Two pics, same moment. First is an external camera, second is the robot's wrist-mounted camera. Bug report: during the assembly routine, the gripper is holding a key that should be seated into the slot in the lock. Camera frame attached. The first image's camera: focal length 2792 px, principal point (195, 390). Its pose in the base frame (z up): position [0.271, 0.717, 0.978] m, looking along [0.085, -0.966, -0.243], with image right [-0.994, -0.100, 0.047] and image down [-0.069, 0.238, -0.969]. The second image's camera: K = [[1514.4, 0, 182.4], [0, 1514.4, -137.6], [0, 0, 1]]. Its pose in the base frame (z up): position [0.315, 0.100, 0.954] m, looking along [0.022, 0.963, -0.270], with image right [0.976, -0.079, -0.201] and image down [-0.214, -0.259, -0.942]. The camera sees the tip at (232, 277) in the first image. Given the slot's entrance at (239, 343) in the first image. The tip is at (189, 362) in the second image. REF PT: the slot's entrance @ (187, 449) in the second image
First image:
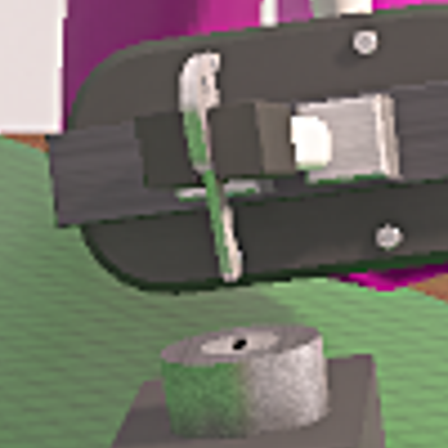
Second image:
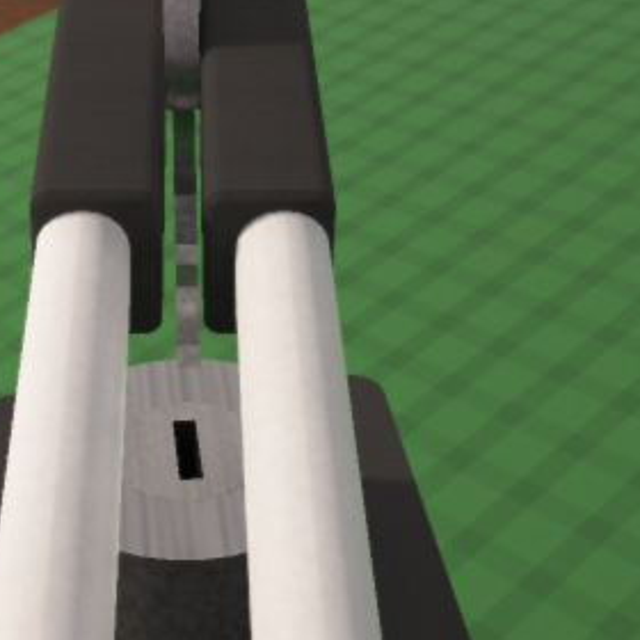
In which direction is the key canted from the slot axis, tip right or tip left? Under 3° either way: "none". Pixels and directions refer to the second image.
none
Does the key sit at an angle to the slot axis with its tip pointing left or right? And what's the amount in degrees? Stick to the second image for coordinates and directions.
right, 0.3°
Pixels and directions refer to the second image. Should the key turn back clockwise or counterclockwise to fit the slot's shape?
counterclockwise
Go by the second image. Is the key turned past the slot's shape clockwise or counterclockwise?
clockwise
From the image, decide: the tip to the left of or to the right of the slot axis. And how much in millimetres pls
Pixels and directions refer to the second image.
right, 0.2 mm
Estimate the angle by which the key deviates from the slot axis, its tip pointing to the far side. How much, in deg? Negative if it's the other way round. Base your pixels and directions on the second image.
-14.5
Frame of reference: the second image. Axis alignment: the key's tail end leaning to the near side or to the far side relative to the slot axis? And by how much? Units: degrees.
far side, 14.5°
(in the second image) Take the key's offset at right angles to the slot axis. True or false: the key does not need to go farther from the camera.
False
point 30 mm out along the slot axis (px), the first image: (217, 182)
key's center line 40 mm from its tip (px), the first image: (194, 74)
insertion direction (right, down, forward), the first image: [0.14, 0.96, 0.22]
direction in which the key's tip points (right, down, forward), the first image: [0.17, 0.87, 0.46]
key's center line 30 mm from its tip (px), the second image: (182, 30)
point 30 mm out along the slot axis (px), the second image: (183, 159)
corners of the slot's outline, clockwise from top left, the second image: (172, 421), (195, 420), (203, 479), (179, 480)
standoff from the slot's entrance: 11.7 mm
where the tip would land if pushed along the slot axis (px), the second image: (190, 473)
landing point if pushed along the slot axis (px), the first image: (241, 339)
